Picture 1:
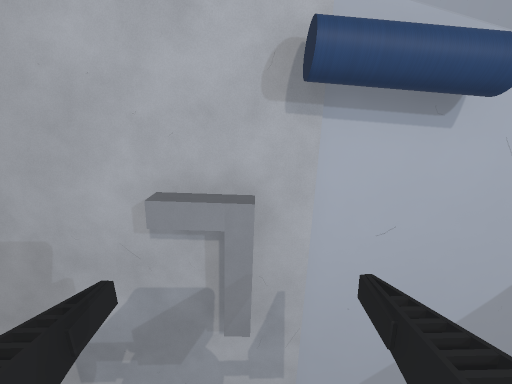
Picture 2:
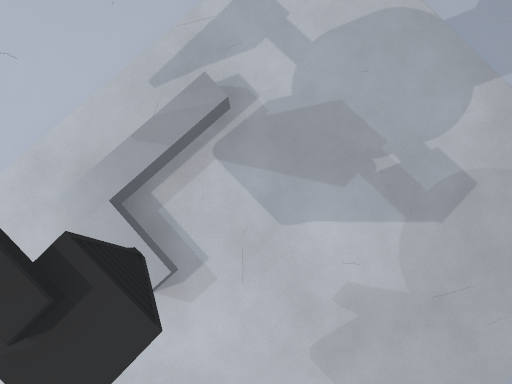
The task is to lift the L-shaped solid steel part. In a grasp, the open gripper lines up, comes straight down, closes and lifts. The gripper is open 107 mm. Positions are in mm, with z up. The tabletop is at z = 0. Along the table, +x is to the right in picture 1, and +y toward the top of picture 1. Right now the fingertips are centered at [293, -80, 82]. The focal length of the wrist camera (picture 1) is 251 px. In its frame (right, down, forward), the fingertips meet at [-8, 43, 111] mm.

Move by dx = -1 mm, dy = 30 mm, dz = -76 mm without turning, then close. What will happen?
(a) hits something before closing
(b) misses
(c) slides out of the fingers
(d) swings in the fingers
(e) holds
a

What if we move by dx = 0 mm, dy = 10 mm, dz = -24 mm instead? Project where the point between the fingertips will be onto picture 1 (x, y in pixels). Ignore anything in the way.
[239, 243]

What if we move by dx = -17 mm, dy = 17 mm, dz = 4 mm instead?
[193, 260]

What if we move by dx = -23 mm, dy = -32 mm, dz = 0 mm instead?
[190, 347]

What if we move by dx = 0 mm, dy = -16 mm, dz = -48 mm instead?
[242, 263]

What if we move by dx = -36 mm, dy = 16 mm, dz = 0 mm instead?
[150, 257]

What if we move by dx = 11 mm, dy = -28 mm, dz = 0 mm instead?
[261, 339]
